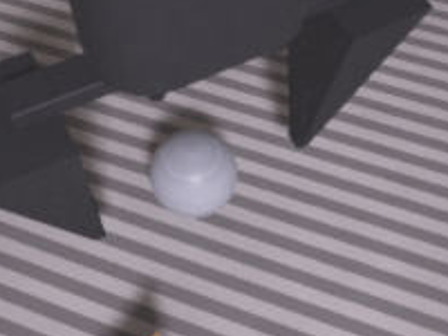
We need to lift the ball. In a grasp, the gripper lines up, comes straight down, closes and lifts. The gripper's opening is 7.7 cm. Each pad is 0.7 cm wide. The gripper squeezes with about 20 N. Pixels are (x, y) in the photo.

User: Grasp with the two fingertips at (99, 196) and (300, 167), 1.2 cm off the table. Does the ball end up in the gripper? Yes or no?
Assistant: Yes
